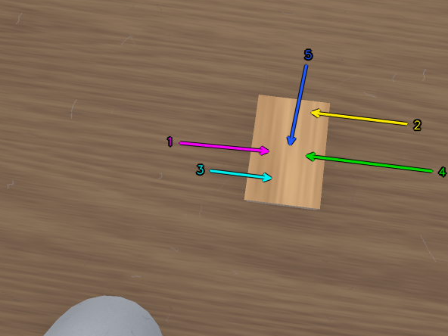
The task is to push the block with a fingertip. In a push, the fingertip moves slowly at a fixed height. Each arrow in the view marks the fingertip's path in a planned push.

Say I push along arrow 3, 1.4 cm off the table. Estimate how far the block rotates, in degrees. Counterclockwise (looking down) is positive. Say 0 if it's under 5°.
31
